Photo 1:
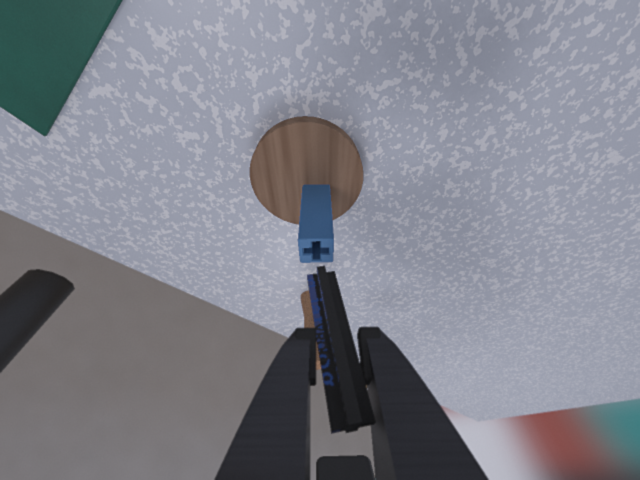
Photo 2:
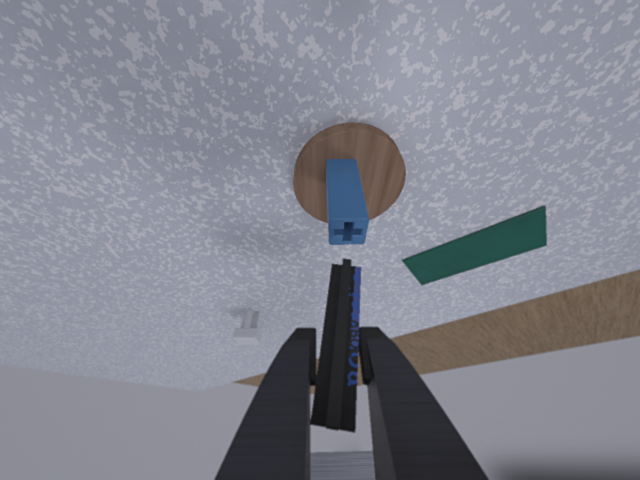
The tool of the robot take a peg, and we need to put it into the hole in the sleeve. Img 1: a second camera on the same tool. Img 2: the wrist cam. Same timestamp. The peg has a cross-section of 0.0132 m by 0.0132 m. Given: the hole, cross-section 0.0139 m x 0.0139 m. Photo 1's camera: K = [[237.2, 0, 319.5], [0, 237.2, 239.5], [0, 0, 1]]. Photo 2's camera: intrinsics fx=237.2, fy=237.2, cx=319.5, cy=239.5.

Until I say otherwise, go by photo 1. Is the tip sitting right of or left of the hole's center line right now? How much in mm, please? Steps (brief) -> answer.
Tip at [320, 275], hole at [316, 251]
Gap along the axis ≈ 18.7 mm
Pushed straight in, it lands at [320, 247]
Its miss has a component of 4.2 px right
Scale that way ≈ 1.88 px/mm
Offset = 4.2 / 1.88 = 2.2 mm
Final answer: right, 2.2 mm
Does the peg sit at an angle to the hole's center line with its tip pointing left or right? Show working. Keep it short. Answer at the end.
Tip at [320, 275]
50 mm back along its center line: [346, 397]
If it were straight, that would be at [322, 400]
The difference has a component of 24.1 px right
At about 3.15 px/mm, that's 24.1 / 3.15 = 7.7 mm
Its back end leans asin(7.7 / 50) = 9° that way, so its tip points left
Final answer: left
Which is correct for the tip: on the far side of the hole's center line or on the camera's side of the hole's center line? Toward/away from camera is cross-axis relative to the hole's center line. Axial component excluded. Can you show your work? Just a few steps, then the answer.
Photo 1: tip at [320, 275], hole at [316, 251]
Photo 2: tip at [346, 267], hole at [348, 232]
Let g be the gap along the axis, d the offset away from photo 1's camera, and s the offset to the right in photo 1
s ≈ 2.3 mm
In photo 1 it looks 11.2 mm out along the axis: 0.72 g + 0.7 d - 0.01 s = 11.2
In photo 2 it looks 15.5 mm out along the axis: 0.73 g - 0.67 d - 0.12 s = 15.5
Solving: g = 18.7 mm, d = -3.2 mm
Final answer: camera's side
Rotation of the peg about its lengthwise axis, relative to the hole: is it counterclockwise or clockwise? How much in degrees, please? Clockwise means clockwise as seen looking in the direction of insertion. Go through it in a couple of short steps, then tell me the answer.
Across its tip, its midline runs from [306, 277] to [334, 273]
Matched to the hole, that would run from [306, 277] to [334, 273]
So it's rolled about 0°
Final answer: 0 degrees
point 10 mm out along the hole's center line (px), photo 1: [316, 265]
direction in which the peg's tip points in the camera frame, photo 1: [-0.16, -0.67, 0.73]
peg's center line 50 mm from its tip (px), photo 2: [335, 397]
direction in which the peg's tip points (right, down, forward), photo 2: [0.14, -0.74, 0.65]
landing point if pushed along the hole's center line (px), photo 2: [343, 237]
